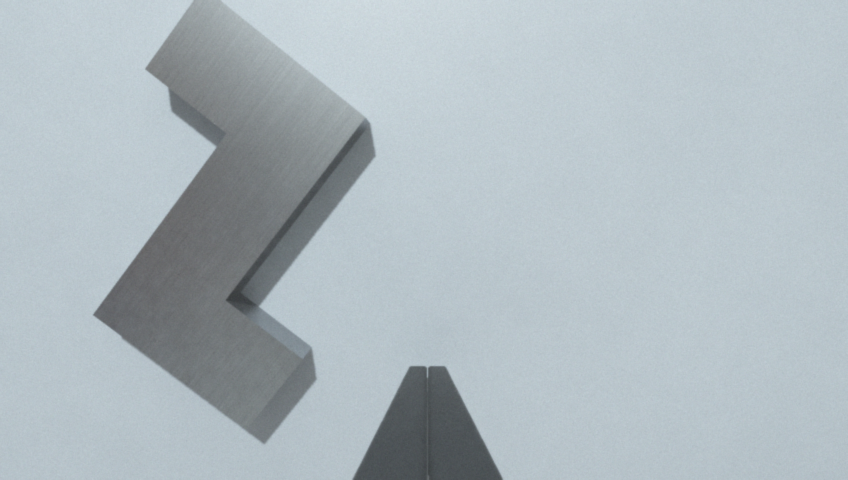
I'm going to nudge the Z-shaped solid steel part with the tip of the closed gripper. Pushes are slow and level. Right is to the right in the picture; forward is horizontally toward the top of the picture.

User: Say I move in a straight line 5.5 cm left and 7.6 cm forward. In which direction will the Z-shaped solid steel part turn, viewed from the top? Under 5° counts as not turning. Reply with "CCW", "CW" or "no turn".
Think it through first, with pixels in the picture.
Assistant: The push goes from (427, 373) to (238, 120).
In the picture, it goes mostly up.
The center of mass is at (233, 217).
The push's line passes right of the center of mass.
Pushing up, right of the center of mass, turns it counterclockwise.
Answer: CCW

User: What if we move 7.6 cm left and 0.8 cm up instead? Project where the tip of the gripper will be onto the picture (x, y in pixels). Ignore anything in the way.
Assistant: (166, 384)

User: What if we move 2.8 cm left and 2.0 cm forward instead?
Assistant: (334, 309)
